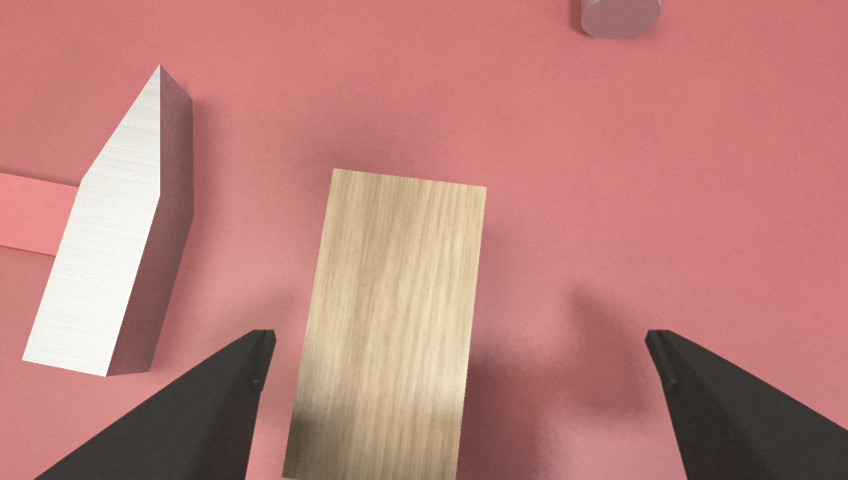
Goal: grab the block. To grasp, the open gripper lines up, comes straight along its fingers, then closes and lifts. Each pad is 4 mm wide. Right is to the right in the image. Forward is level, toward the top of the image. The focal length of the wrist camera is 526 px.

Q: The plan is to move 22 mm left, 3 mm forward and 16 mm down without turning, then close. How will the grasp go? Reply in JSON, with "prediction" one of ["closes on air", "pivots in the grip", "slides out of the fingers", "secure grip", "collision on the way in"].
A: {"prediction": "secure grip"}
